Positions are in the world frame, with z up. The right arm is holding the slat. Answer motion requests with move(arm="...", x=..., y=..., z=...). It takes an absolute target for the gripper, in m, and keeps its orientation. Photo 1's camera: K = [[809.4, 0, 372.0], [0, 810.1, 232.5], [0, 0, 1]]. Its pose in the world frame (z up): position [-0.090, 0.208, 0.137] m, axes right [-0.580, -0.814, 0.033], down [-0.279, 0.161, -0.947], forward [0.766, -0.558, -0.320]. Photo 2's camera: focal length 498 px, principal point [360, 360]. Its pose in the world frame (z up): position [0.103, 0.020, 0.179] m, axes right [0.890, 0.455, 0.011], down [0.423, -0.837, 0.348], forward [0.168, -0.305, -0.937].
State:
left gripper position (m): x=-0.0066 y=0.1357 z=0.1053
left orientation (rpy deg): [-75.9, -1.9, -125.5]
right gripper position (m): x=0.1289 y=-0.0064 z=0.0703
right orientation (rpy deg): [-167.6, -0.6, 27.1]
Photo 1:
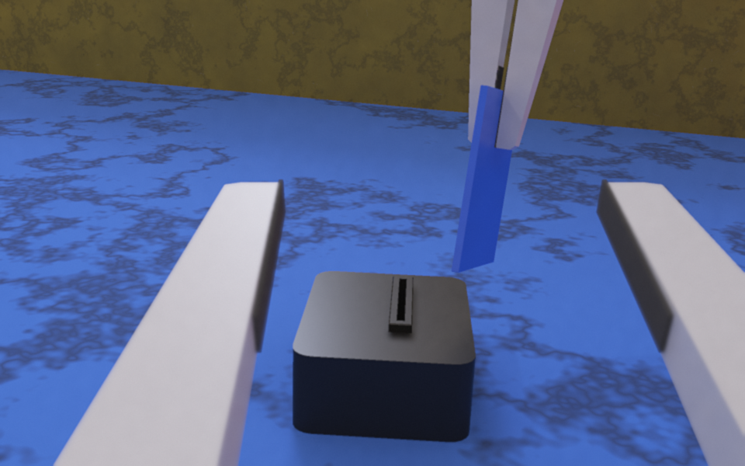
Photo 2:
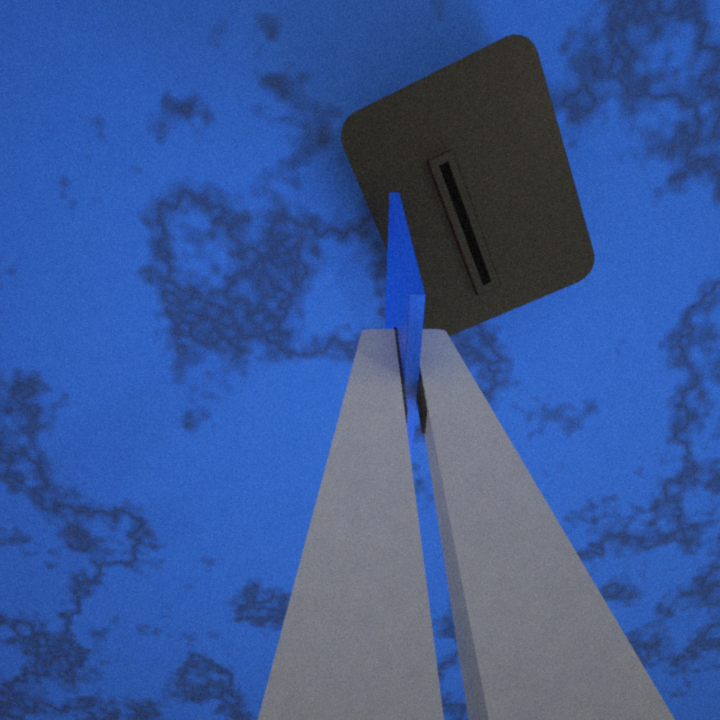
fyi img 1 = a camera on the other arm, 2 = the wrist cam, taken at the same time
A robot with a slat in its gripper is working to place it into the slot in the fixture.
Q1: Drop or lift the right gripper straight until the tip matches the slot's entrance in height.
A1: move(arm="right", x=0.1289, y=-0.0064, z=0.0544)
